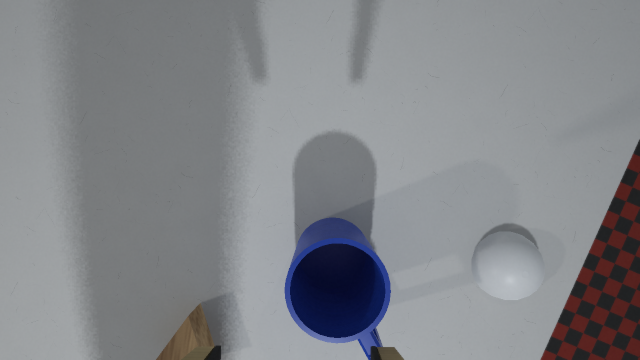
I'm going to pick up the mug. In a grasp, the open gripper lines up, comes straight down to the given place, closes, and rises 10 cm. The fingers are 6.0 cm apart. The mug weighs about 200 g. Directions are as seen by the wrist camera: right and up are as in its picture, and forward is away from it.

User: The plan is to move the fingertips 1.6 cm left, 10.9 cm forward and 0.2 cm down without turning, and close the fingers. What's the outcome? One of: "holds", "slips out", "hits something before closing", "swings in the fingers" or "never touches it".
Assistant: holds

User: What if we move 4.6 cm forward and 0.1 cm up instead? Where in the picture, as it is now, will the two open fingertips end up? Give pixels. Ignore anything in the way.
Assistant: [246, 305] and [357, 306]

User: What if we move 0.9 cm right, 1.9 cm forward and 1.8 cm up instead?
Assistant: [253, 291] and [384, 291]

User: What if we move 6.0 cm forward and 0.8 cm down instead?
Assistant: [251, 312] and [354, 313]

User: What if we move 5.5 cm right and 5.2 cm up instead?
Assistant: [357, 222] and [506, 222]

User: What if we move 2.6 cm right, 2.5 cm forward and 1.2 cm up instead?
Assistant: [290, 300] and [416, 301]
